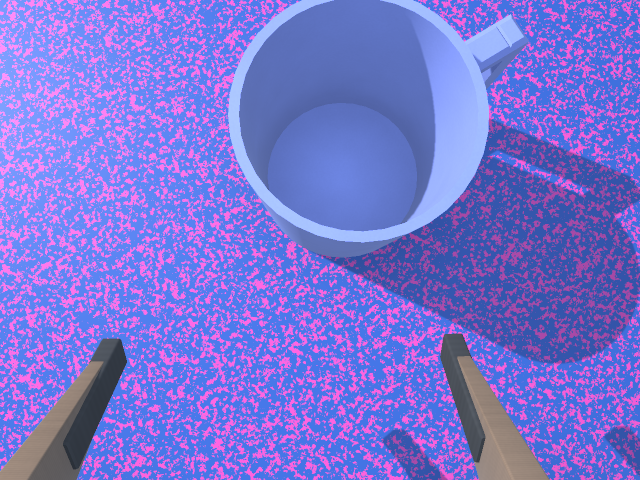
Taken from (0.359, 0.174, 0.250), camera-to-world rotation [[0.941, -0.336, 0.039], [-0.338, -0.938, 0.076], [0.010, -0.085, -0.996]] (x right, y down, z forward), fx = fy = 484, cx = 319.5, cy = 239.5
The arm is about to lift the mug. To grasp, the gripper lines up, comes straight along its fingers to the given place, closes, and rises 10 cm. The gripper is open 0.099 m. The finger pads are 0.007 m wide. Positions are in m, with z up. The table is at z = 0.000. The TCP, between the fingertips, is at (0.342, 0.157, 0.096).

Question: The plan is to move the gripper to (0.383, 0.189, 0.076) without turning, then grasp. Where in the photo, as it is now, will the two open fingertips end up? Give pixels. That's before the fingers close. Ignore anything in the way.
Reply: (228, 218) and (501, 215)

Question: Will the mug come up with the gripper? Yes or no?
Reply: No
